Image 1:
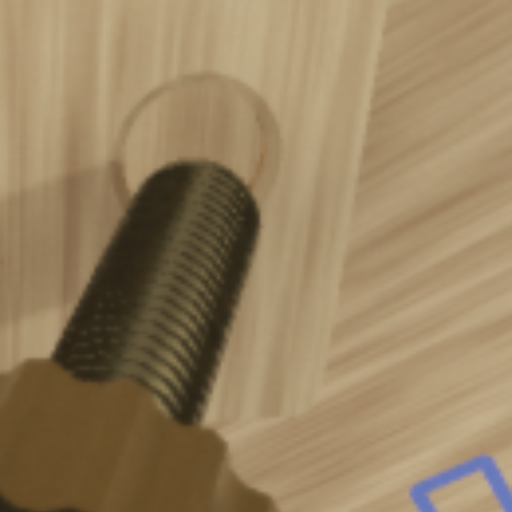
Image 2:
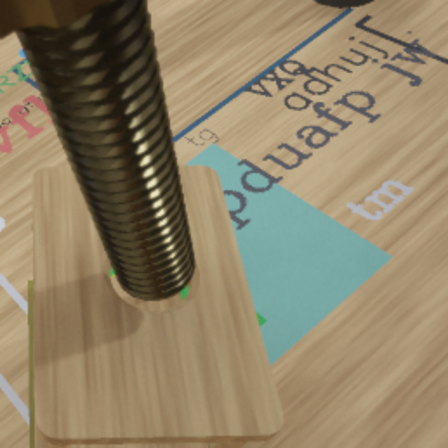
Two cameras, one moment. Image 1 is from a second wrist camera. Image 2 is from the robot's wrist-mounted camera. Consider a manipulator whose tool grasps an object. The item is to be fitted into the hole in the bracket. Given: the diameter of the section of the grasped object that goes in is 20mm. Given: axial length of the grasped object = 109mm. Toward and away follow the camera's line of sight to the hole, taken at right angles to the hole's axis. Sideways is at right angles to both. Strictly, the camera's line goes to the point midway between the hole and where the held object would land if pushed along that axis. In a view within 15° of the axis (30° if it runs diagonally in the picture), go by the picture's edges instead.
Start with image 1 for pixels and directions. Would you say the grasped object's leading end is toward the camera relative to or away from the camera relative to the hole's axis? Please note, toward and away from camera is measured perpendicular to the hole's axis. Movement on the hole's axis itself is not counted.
away
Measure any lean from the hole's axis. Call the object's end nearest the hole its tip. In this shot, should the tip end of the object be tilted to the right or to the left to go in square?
It should be tilted to the left.
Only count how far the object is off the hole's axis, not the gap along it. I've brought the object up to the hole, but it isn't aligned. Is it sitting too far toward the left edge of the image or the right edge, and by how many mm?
The left edge, 4 mm
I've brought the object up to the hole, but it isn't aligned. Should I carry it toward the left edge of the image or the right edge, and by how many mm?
The right edge, 4 mm
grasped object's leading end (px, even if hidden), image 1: [194, 223]
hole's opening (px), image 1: [196, 161]
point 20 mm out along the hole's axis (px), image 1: [219, 211]
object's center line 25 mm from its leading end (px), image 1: [164, 297]
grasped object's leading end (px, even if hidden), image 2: [155, 267]
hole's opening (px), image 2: [151, 272]
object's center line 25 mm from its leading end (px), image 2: [137, 208]
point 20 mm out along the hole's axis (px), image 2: [164, 226]
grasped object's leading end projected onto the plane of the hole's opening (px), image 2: [148, 289]
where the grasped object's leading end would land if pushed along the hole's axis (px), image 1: [183, 197]
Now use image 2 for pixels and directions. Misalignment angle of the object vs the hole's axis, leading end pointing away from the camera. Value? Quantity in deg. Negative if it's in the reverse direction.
+8
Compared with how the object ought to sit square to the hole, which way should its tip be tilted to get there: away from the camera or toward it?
Toward it
